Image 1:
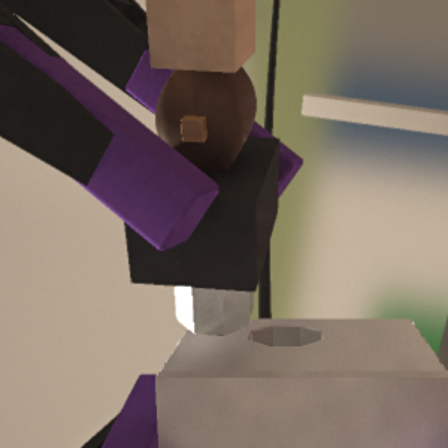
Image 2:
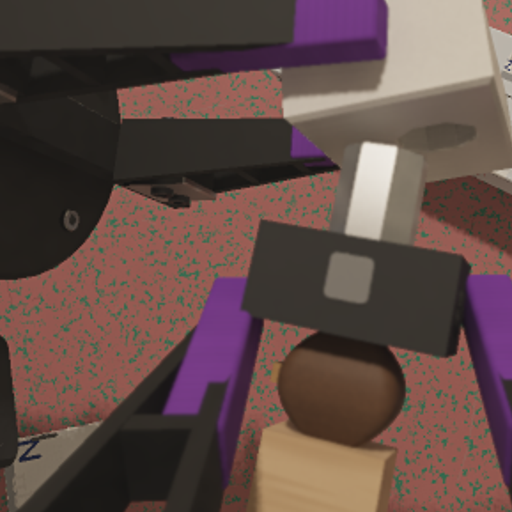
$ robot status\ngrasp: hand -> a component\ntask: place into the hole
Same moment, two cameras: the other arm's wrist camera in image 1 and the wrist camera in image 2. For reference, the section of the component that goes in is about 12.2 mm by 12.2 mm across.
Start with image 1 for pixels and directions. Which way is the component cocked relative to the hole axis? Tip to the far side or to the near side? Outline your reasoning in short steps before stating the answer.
If it were straight, the component would be seen about 75° from end-on
It's seen about 57° from end-on
Its back end leans 75 - 57 = 18° to the near side, so its tip points to the far side
Answer: far side
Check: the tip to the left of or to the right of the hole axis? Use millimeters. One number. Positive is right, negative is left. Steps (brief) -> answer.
Tip at (216,316), hole at (285,334)
Gap along the axis ≈ 5.2 mm
Pushed straight in, it lands at (217,345)
Its miss has a component of 68.9 px left
Scale that way ≈ 5.58 px/mm
Offset = 68.9 / 5.58 = 12.3 mm
Answer: -12.3
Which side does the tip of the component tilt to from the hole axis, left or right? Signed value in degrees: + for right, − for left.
-1
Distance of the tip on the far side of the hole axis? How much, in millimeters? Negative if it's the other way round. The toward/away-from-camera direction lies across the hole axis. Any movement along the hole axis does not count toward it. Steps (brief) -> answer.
Image 1: tip at (216,316), hole at (285,334)
Image 2: tip at (387,154), hole at (436,138)
Let g be the gap along the axis, d the offset away from image 1's camera, and s the offset to the right in image 1
s ≈ -12.3 mm
In image 1 it looks 3.3 mm out along the axis: 0.96 g + 0.29 d + 0.02 s = 3.3
In image 2 it looks -7.7 mm across the axis (right is positive): 0.98 d + 0.22 s = -7.7
Solving: g = 5.2 mm, d = -5.1 mm
Answer: -5.1
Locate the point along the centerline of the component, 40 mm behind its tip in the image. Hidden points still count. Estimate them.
(208,74)
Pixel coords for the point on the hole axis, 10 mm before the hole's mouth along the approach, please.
(285,281)
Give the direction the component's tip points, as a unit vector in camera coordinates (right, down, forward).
[-0.04, 0.87, 0.49]
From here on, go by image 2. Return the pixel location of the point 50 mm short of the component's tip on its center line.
(321,497)
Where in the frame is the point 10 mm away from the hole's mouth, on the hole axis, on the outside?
(444,195)
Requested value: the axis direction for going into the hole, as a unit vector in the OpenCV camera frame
[-0.09, -0.94, 0.32]
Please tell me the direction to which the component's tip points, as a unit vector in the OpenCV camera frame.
[0.19, -0.96, 0.19]
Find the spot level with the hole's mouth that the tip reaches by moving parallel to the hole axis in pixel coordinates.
(384,122)
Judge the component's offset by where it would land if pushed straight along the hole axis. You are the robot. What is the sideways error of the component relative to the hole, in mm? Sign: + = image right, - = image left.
-8.1 mm
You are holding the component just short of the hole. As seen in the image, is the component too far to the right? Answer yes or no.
No
